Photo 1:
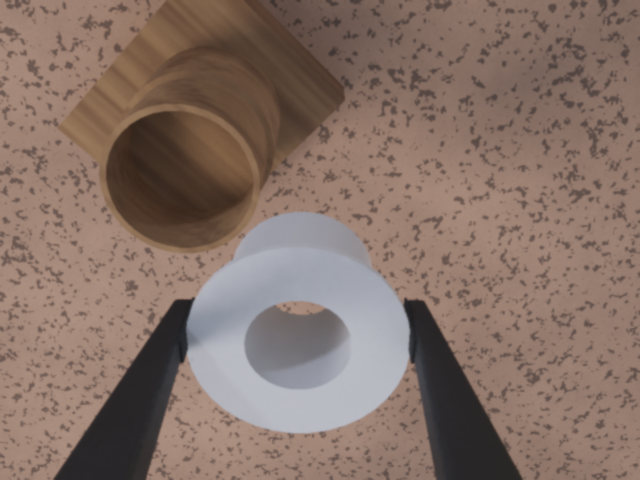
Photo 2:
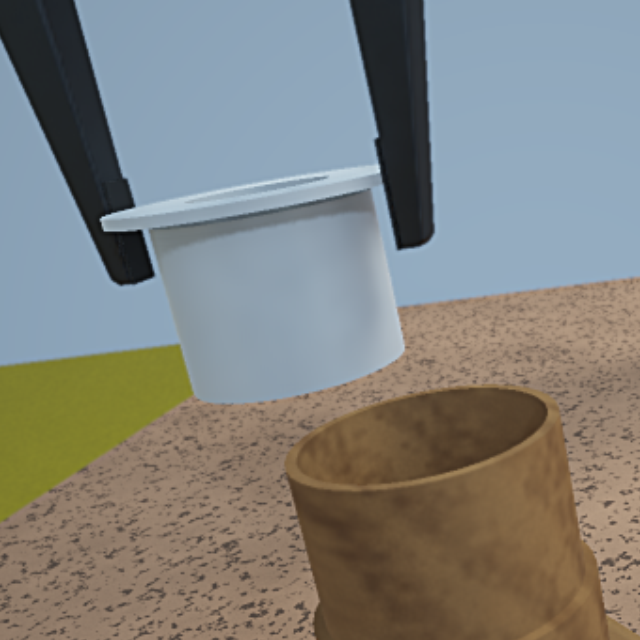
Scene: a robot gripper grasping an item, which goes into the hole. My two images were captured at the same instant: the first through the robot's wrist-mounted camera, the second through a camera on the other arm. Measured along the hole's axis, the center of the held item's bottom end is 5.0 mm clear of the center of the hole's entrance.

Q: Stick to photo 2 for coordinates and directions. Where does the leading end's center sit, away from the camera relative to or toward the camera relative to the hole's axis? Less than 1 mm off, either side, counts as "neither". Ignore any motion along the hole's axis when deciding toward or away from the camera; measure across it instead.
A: Away

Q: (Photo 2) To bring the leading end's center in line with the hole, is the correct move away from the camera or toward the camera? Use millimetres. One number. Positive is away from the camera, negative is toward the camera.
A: -38.1

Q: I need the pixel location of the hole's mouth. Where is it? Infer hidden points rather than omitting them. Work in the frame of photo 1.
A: (179, 182)

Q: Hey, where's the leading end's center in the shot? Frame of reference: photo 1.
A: (302, 275)

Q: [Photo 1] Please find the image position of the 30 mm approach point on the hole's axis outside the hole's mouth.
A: (156, 230)

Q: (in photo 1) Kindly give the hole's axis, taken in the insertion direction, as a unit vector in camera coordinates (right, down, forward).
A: [0.00, -0.45, 0.89]

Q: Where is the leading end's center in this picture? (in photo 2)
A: (301, 367)

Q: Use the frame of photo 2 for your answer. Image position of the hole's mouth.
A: (423, 430)

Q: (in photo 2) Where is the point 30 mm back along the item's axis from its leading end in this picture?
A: (263, 210)

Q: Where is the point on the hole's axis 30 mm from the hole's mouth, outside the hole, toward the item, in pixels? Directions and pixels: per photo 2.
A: (383, 243)

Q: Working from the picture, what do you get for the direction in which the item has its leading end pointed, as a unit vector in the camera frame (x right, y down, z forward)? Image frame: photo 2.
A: [0.16, 0.95, 0.28]

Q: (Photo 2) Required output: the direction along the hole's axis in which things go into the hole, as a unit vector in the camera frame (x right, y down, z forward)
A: [0.16, 0.94, 0.29]

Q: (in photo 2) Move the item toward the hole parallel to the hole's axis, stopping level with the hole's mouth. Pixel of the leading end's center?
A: (307, 392)

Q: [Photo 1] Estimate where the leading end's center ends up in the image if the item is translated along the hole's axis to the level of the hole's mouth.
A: (302, 267)
